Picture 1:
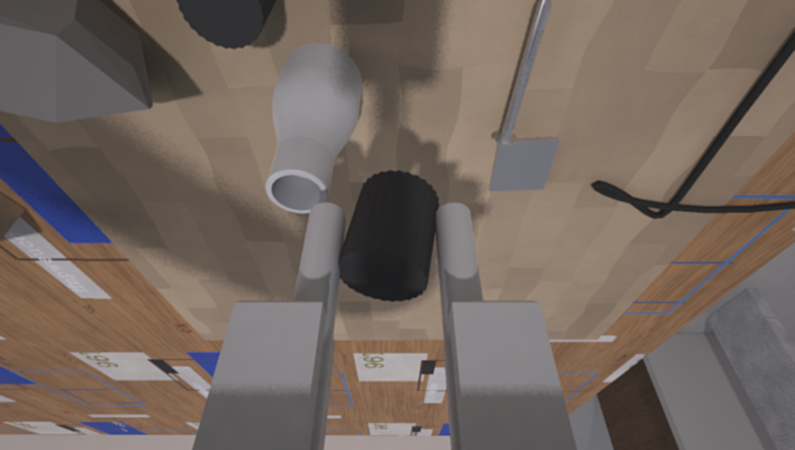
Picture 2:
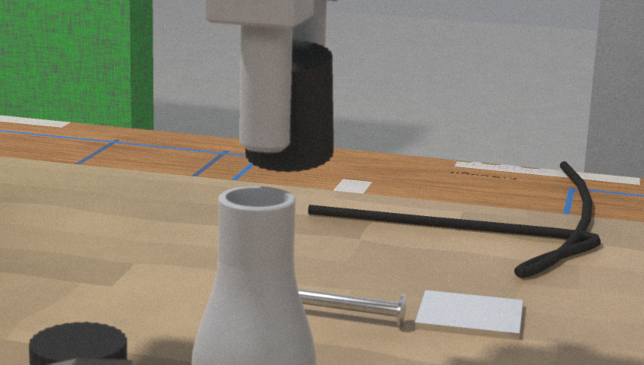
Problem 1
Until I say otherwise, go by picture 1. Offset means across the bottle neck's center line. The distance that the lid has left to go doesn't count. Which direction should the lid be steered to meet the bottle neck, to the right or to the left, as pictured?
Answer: It should be steered to the left.
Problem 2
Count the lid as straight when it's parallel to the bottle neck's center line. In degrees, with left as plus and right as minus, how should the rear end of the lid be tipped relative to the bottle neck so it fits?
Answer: -10°
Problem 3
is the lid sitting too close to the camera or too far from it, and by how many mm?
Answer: too close to the camera, 7 mm
